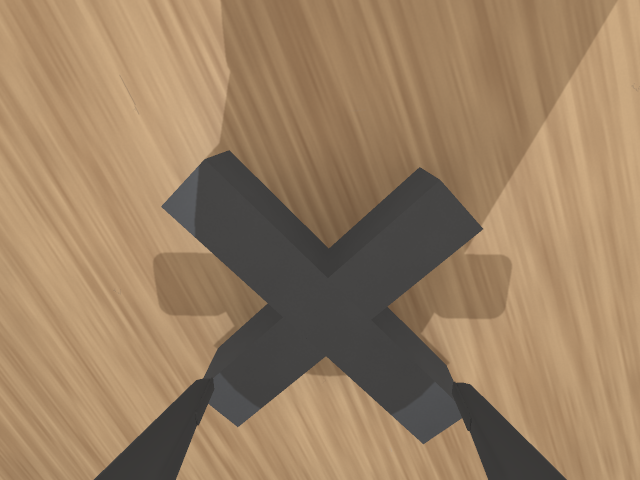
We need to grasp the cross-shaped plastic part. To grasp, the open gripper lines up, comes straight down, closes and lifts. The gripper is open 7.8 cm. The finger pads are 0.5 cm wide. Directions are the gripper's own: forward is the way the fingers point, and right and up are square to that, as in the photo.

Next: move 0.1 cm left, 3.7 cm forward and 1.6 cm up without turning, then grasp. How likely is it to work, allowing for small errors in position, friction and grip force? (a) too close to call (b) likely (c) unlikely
b
